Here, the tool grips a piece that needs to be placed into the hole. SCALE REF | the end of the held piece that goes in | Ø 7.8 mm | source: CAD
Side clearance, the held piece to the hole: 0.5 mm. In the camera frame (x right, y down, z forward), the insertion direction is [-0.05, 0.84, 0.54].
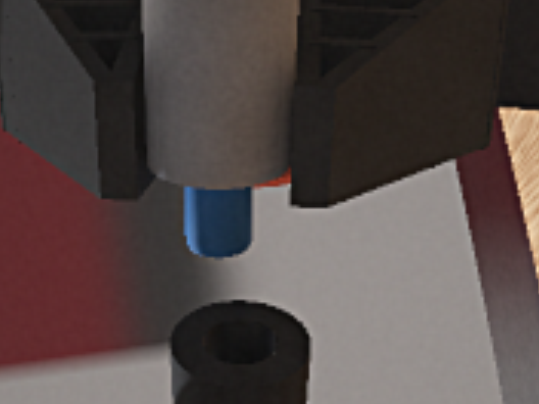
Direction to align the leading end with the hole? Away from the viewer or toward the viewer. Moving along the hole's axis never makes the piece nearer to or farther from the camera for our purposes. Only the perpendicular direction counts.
Toward
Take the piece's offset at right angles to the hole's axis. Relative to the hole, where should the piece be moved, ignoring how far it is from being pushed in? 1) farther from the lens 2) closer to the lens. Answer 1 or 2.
2
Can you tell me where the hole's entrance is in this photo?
(240, 341)
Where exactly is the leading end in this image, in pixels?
(219, 242)
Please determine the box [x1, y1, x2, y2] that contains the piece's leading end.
[186, 227, 252, 258]
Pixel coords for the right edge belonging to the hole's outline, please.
(276, 341)
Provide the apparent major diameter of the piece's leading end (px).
66 px
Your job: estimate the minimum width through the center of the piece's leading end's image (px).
32 px
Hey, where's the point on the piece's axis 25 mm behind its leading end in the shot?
(220, 35)
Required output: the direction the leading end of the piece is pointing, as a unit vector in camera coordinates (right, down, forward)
[-0.04, 0.86, 0.50]
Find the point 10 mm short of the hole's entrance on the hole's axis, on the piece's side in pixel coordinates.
(241, 273)
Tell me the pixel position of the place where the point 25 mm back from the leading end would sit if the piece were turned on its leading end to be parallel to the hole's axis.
(221, 38)
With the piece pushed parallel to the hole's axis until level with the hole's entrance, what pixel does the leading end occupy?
(219, 328)
